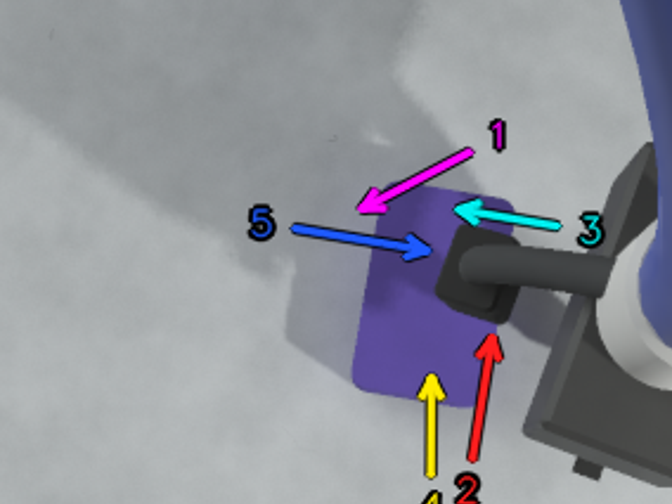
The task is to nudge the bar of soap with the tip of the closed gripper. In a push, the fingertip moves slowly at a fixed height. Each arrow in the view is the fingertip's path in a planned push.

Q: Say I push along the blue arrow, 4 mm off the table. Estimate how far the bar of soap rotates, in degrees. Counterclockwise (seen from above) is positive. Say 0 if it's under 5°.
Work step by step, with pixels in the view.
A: The push goes from (294, 228) to (426, 250).
In the view, it goes mostly right.
The center of mass is at (432, 296).
The push's line passes above the center of mass.
Pushing right, above the center of mass, turns it clockwise.
Answer: -28
